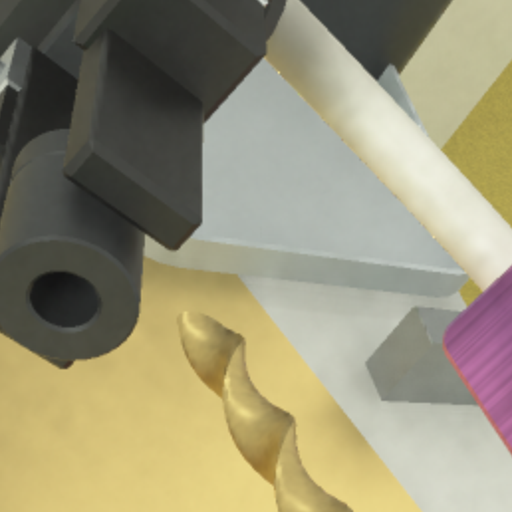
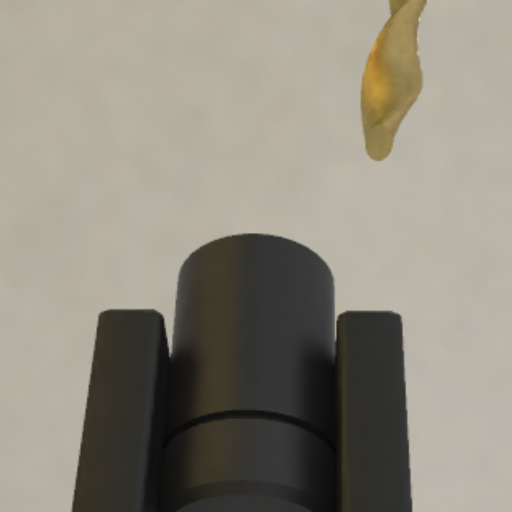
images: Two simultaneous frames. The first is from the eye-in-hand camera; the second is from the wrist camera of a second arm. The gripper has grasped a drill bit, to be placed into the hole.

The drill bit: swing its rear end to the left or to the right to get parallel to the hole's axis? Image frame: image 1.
Left
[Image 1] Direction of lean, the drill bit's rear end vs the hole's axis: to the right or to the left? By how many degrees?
16.1 deg right
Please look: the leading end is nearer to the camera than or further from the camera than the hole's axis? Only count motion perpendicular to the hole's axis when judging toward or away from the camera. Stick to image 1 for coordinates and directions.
Nearer
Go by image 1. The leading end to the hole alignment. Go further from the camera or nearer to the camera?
Further
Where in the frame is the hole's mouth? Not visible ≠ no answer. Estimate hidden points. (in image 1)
(64, 302)
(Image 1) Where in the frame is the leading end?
(203, 327)
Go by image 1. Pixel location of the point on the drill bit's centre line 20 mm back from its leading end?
(261, 424)
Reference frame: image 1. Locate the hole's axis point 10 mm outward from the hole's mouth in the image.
(56, 349)
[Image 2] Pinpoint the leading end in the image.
(378, 143)
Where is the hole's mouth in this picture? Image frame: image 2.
(256, 283)
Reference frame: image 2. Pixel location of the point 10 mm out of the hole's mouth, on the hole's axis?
(259, 212)
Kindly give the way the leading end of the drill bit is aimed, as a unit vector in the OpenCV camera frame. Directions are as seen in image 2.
[-0.21, 0.91, -0.37]
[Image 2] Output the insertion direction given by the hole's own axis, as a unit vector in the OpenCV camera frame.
[0.00, 0.83, -0.56]
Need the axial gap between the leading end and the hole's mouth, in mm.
11
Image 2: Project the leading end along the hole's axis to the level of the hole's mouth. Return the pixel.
(382, 221)
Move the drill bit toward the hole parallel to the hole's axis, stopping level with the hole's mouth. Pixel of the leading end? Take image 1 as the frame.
(203, 277)
